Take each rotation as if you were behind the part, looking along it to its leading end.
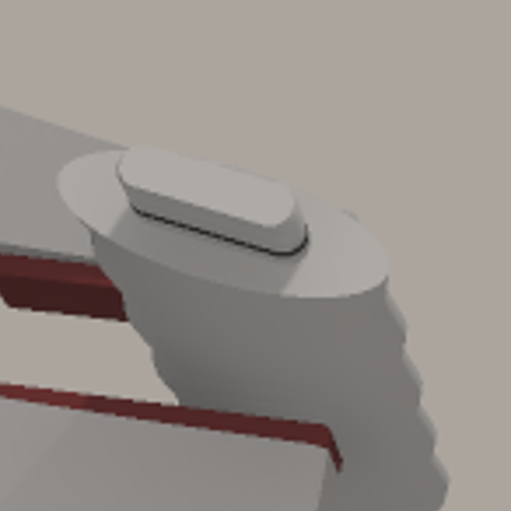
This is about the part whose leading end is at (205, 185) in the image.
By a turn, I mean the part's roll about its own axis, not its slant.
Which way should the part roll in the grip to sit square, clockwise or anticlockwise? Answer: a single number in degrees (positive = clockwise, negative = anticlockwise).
10
